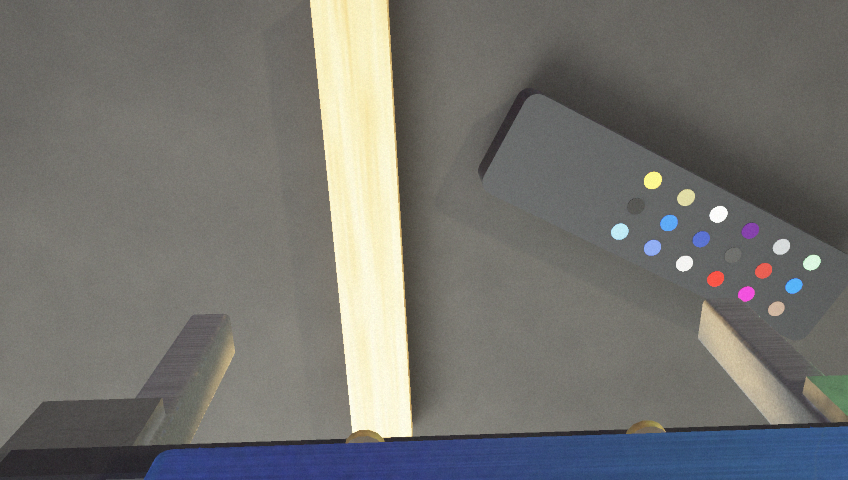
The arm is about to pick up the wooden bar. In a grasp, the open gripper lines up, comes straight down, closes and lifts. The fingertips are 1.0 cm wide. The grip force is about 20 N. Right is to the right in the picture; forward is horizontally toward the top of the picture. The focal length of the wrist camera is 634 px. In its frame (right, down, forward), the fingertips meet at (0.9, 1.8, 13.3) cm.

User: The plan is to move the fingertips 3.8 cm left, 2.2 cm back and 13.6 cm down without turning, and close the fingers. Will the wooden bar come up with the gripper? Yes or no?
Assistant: Yes

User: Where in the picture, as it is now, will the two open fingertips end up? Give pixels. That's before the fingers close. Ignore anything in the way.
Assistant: (233, 220) and (465, 213)

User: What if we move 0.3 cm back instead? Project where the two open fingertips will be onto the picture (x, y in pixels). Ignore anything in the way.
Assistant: (235, 347) and (696, 333)

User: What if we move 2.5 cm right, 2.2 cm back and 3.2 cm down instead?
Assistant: (367, 345) and (728, 333)

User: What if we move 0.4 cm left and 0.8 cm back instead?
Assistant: (216, 364) and (672, 350)

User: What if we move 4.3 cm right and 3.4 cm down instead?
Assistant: (433, 267) and (806, 256)

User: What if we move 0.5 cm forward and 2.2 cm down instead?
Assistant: (254, 269) and (663, 256)

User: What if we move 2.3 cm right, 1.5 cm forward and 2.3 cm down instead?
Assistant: (348, 228) and (761, 216)

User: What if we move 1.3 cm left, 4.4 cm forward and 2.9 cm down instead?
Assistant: (187, 98) and (616, 86)
